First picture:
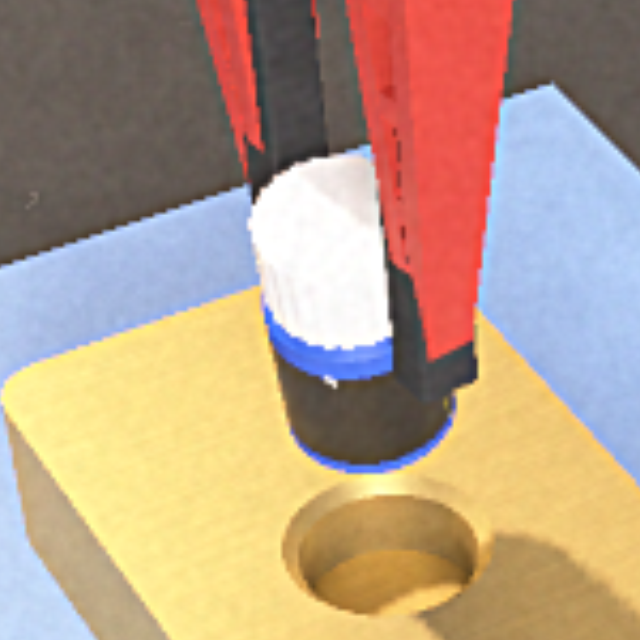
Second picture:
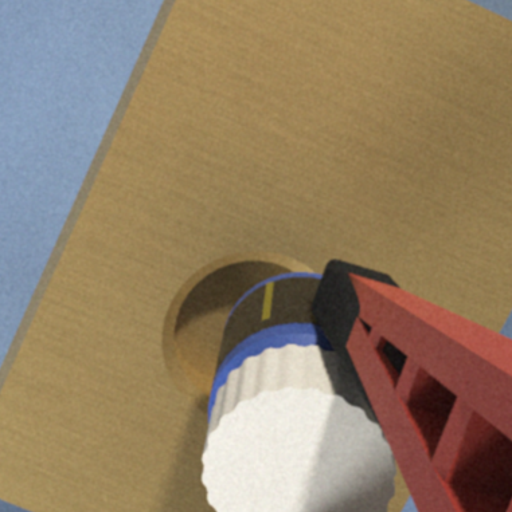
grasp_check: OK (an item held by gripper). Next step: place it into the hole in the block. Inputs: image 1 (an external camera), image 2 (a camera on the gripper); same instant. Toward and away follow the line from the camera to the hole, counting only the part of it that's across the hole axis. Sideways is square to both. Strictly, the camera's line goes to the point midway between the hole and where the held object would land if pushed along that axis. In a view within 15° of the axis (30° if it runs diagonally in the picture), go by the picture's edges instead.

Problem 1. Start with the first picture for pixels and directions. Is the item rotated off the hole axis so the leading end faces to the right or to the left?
right
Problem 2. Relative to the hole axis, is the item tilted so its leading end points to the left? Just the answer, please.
no
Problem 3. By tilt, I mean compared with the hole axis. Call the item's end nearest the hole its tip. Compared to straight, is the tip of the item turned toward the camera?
No
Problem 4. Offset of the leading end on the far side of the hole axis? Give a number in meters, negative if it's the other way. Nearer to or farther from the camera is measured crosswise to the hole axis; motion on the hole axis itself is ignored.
+0.007
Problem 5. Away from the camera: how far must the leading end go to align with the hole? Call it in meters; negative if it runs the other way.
-0.007
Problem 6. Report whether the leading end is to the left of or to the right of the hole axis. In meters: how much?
left, 0.001 m
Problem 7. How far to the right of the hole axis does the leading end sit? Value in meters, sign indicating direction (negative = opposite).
-0.001
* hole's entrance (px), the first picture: (388, 543)
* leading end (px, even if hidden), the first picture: (373, 417)
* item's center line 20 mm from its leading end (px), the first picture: (354, 317)
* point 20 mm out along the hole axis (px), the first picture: (378, 428)
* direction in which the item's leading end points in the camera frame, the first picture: [-0.01, 0.57, 0.82]
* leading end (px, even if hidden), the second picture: (302, 341)
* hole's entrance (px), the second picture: (252, 339)
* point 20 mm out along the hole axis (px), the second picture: (271, 384)
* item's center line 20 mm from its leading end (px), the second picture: (300, 402)
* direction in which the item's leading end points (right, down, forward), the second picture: [0.17, -0.31, 0.94]
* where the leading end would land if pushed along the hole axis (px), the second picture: (284, 308)
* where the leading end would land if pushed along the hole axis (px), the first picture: (381, 509)
